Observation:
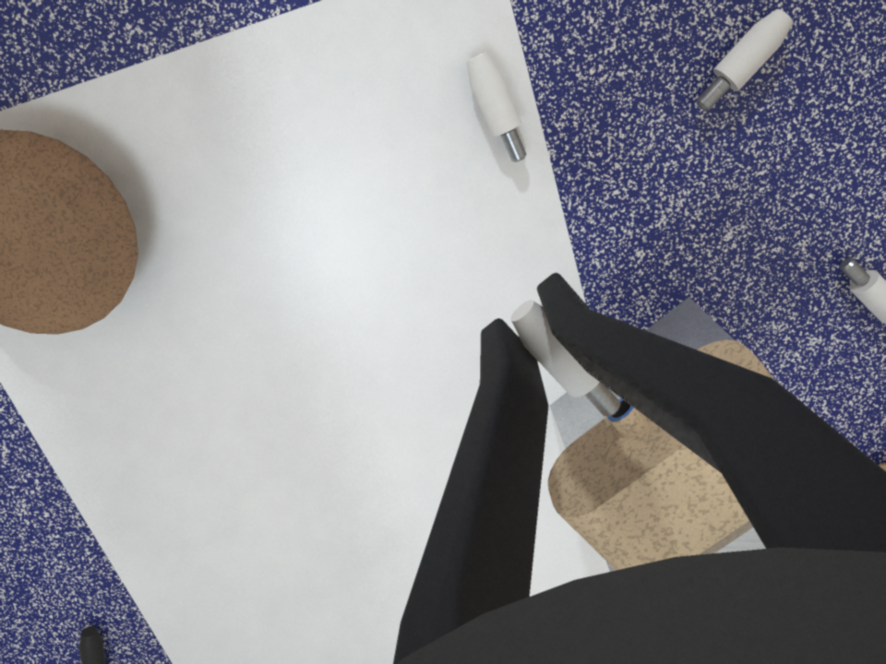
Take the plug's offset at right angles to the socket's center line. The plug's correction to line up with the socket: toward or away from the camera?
Away

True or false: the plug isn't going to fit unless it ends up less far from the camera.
False

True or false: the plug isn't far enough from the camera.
True
